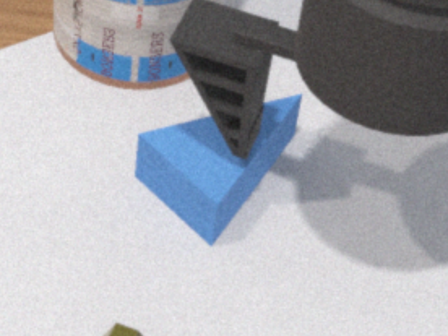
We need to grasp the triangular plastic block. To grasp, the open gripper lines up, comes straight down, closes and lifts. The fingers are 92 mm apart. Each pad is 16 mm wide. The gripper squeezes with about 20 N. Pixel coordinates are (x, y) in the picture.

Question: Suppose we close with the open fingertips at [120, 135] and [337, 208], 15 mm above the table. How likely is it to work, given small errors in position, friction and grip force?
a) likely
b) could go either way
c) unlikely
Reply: a
